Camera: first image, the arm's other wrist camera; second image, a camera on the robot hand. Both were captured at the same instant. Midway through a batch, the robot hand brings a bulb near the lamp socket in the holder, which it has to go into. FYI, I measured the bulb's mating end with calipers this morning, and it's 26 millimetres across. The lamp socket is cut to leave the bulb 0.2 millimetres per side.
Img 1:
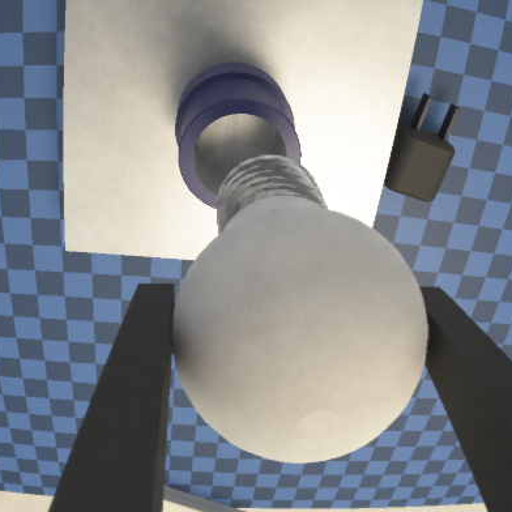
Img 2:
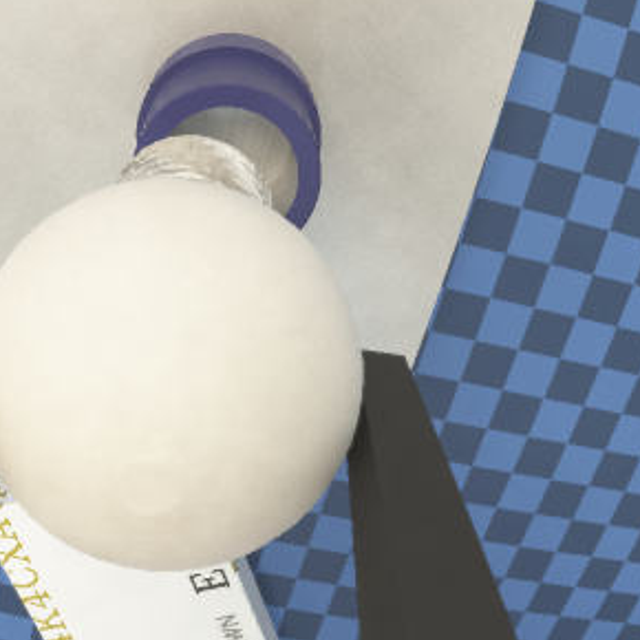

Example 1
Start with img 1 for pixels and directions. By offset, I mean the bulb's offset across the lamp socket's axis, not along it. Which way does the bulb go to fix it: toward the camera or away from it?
Toward the camera, 3 mm.
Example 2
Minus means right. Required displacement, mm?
5 mm
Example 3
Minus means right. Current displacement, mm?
-5 mm
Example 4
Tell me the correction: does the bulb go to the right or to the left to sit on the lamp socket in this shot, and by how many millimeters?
To the left, 5 millimeters
